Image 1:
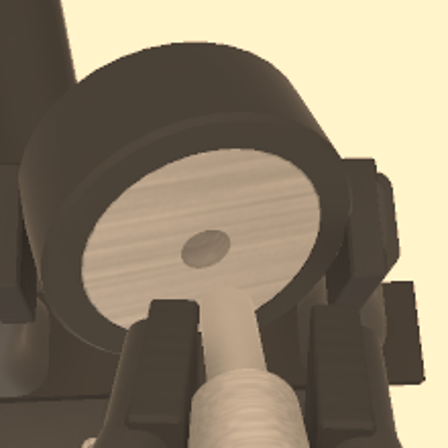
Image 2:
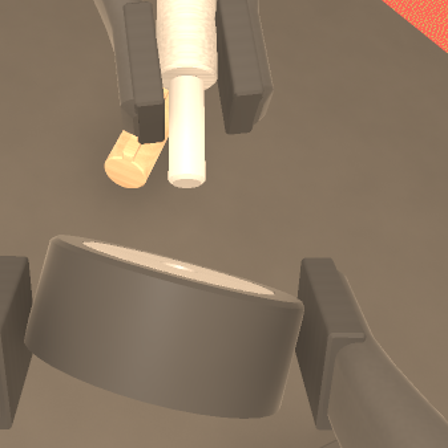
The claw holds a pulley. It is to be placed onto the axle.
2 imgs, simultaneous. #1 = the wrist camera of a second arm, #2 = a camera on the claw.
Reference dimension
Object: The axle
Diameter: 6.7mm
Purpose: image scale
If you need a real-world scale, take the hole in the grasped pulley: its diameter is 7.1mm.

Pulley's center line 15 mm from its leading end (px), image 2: (156, 351)
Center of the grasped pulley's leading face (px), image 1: (206, 249)
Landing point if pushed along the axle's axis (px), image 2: (178, 183)
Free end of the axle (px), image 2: (186, 183)
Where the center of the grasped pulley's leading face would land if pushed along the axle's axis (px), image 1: (214, 308)
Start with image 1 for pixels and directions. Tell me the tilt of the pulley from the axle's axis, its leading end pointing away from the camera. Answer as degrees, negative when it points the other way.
18
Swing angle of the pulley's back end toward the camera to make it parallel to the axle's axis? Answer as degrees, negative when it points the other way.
-18
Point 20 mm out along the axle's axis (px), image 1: (214, 232)
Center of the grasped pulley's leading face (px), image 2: (178, 266)
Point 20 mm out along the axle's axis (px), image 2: (187, 294)
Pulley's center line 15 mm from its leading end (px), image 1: (174, 181)
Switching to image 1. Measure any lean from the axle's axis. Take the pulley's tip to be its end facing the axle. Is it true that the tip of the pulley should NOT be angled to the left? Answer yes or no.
no
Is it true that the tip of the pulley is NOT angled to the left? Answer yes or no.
yes
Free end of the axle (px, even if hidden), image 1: (226, 307)
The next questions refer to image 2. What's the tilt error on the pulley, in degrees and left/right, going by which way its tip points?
15° right
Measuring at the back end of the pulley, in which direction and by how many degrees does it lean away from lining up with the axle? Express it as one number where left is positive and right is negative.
+15°
